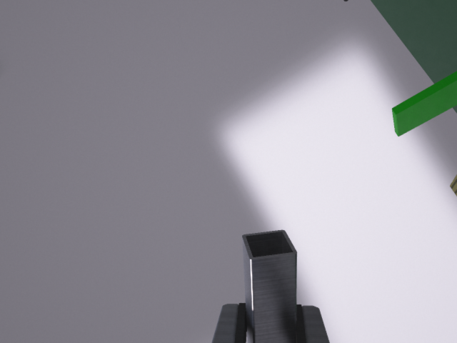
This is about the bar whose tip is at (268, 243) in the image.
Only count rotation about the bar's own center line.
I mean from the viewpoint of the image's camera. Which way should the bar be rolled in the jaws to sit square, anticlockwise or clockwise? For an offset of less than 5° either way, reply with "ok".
Clockwise

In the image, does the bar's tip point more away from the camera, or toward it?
Toward
